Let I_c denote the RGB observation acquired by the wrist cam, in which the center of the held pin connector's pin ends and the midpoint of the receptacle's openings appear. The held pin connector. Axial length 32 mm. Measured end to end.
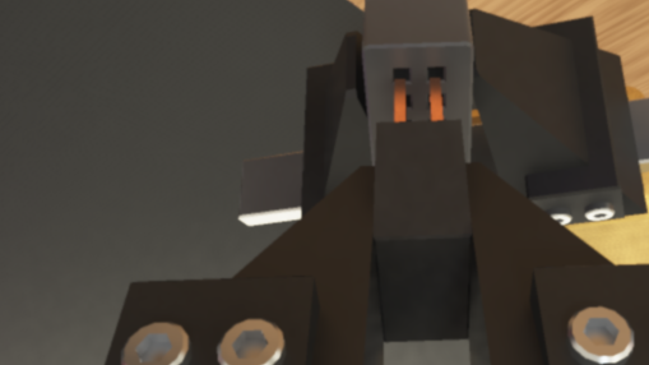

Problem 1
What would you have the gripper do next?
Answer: It's lined up and straight, so guide it straight in.
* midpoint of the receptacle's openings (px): (419,114)
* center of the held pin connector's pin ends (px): (418,121)
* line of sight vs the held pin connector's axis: 42°
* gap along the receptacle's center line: 1.4 mm
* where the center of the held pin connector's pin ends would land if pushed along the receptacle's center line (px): (418,115)
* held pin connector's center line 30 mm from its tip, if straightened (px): (424,282)
